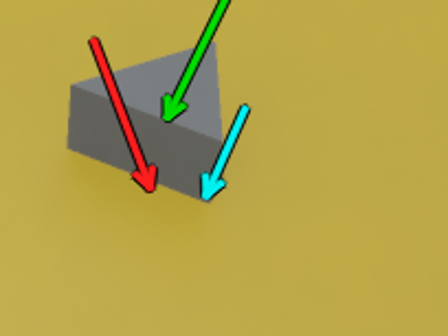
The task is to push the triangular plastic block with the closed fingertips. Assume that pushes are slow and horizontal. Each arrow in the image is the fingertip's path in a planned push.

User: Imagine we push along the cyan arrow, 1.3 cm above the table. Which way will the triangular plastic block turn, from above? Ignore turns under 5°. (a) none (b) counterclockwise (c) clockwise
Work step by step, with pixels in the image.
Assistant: The push goes from (245, 108) to (206, 195).
In the image, it goes mostly down.
The center of mass is at (164, 120). Projected to the push's height, it's at (163, 128).
The push's line passes right of the center of mass.
Pushing down, right of the center of mass, turns it clockwise.
Answer: c
